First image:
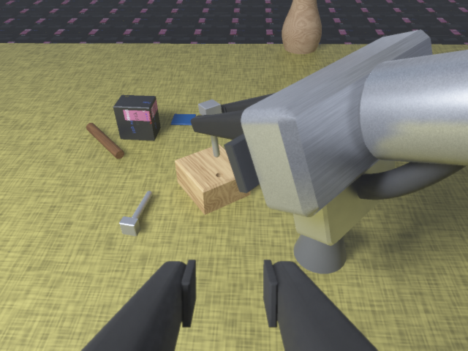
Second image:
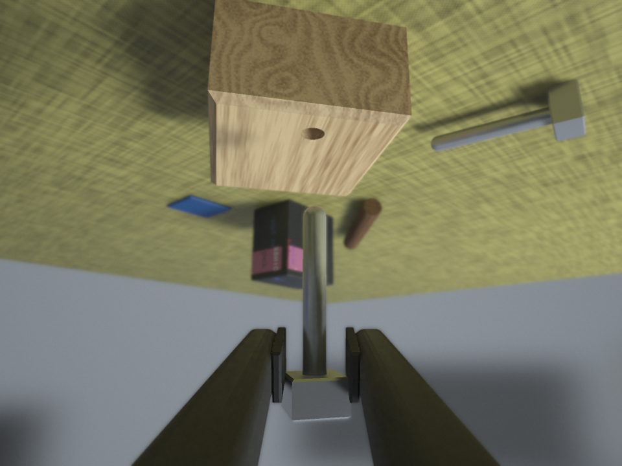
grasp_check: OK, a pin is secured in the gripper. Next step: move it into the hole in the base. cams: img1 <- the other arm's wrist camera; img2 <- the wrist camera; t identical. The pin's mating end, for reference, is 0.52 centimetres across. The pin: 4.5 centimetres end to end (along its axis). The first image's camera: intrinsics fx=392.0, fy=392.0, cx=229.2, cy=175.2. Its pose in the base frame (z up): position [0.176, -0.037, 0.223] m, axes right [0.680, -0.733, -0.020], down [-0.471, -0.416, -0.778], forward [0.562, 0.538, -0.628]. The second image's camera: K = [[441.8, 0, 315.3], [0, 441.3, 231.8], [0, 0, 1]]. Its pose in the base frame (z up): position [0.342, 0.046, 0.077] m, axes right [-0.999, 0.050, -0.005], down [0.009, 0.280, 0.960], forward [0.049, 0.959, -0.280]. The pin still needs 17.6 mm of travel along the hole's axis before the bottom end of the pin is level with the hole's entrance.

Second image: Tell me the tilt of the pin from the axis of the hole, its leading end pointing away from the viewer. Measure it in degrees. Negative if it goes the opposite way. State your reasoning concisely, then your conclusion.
If it were straight, the pin would be seen about 70° from end-on
It's seen about 77° from end-on
Its tail end leans 77 - 70 = 7° away from the viewer, so its leading end points toward the viewer
Answer: -7
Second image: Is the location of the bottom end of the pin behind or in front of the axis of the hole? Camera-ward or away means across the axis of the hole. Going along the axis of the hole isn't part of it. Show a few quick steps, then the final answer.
The second image: leading end at [314, 205], hole at [312, 133]
The first image: leading end at [217, 157], hole at [219, 174]
Let g be the gap along the axis, d the offset away from the second image's camera, and s the offset to the right in the second image
s ≈ 0.6 mm
In the second image it looks 15.9 mm out along the axis: 0.88 g + 0.48 d = 15.9
In the first image it looks -1.1 mm across the axis (right is positive): -0.66 d - 0.75 s = -1.1
Solving: g = 17.5 mm, d = 1.0 mm
Answer: Behind
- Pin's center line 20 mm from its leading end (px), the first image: [213, 134]
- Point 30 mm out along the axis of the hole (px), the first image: [217, 144]
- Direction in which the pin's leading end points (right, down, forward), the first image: [0.11, 0.82, 0.56]
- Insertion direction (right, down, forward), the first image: [0.02, 0.78, 0.63]
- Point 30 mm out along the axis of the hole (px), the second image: [311, 258]
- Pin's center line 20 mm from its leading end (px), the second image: [314, 295]
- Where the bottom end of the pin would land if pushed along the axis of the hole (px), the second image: [315, 136]
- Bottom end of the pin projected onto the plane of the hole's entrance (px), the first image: [217, 174]
